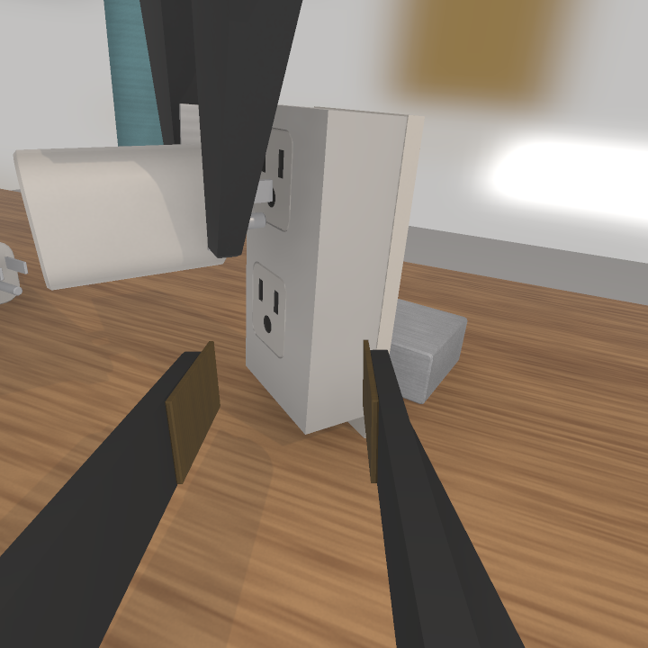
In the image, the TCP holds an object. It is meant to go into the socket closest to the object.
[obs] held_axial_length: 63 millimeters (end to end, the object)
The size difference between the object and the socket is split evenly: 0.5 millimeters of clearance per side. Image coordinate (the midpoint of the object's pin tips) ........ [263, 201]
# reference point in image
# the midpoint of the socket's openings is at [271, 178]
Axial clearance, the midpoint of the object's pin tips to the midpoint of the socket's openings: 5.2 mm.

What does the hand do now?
Swing the object's tail end 3° toward the top of the picture and 2° toward the viewer, pivoting on its tip. Turn it 5° anticlockwise, as seen from its tail end. Shift the object 6.9 mm toward the top of the picture and 4.8 mm away from the viewer. Then slide it straight in.
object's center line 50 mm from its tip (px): [86, 218]
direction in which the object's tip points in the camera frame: [0.87, -0.21, 0.46]
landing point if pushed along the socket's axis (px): [279, 200]
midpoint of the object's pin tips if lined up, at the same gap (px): [256, 178]
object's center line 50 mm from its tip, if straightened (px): [84, 206]
